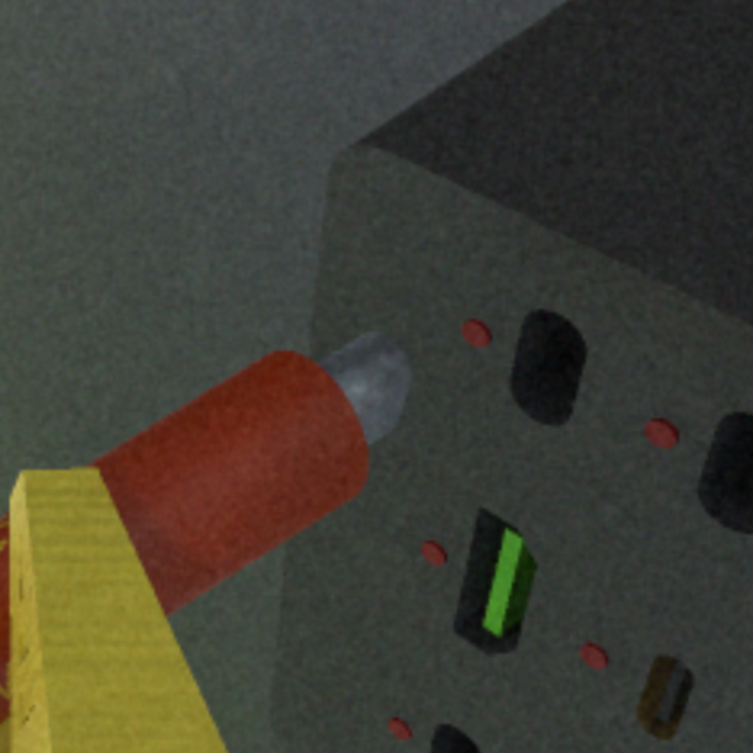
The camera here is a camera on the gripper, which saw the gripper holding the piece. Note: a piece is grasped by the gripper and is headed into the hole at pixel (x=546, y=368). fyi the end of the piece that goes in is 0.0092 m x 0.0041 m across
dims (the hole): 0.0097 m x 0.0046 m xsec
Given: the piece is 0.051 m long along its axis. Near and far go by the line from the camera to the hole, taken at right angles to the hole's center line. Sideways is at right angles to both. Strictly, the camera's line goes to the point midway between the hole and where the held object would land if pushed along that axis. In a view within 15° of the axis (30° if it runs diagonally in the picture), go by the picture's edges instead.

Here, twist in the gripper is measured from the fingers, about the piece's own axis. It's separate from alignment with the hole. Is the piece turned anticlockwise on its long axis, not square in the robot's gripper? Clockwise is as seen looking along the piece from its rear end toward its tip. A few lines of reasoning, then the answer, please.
Across its tip, its midline runs from [360, 360] to [405, 400]
Square in the fingers, that would run from [361, 358] to [404, 402]
So it's rolled about 9° anticlockwise
Answer: Yes
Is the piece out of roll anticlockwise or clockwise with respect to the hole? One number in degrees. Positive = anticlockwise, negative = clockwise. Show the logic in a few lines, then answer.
Across its tip, its midline runs from [360, 360] to [405, 400]
Matched to the hole, that would run from [359, 363] to [405, 397]
So it's rolled about 10° clockwise
Answer: -10
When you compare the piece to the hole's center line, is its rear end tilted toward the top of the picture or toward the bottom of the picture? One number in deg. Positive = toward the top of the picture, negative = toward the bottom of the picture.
4
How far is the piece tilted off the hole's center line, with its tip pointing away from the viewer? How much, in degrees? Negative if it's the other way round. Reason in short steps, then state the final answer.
Tip at [382, 380]
20 mm back along its center line: [134, 536]
If it were straight, that would be at [161, 543]
The difference has a component of 19.6 px away from the viewer
At about 7.99 px/mm, that's 19.6 / 7.99 = 2.5 mm
Its rear end leans asin(2.5 / 20) = 7° that way, so its tip points toward the viewer
Answer: -7
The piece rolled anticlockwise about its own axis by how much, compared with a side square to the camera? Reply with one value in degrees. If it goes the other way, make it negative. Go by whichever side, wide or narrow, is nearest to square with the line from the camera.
22
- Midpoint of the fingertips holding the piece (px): [27, 543]
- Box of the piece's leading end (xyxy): [354, 331, 413, 427]
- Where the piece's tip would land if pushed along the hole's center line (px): [485, 304]
